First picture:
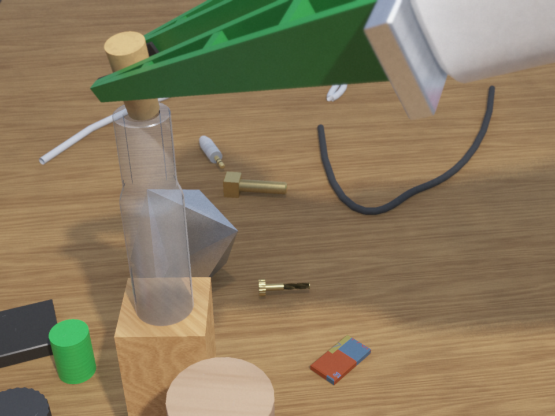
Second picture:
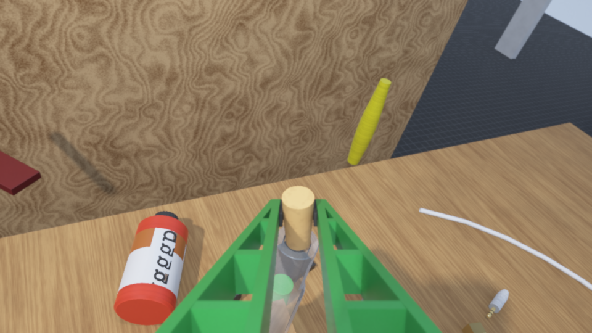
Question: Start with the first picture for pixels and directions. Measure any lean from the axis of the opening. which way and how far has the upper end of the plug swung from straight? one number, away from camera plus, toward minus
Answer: -10.2°
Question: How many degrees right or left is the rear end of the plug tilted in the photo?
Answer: 7.4° left.
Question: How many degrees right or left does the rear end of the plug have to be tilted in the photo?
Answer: 7.4° right.
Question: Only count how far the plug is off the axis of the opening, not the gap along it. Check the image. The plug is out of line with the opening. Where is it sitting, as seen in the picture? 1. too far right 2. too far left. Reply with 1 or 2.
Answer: 1
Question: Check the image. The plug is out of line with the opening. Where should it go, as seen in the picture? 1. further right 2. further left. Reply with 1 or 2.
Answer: 2
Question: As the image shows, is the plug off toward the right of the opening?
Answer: Yes
